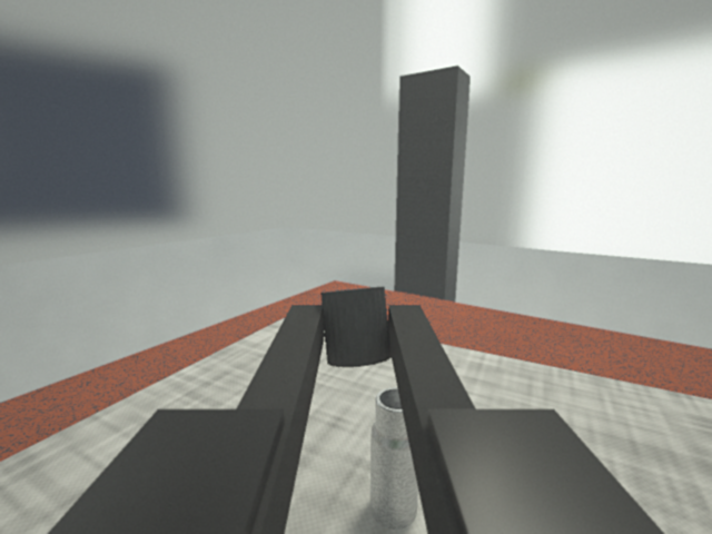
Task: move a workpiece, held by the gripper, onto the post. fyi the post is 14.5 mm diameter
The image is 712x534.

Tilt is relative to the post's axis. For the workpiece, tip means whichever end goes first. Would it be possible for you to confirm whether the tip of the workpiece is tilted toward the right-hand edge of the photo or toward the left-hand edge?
It is tilted toward the right-hand edge.
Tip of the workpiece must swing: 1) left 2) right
1
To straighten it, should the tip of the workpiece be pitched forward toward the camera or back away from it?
The tip should be pitched back away from the camera.
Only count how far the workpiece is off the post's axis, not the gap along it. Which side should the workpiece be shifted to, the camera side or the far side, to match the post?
The far side, 3.4 mm.
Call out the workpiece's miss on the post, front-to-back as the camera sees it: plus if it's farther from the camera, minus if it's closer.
-3.4 mm
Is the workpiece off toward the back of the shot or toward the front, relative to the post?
Toward the front
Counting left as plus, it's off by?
12.6 mm
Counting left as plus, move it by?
-12.6 mm
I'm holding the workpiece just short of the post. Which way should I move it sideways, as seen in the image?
Right.
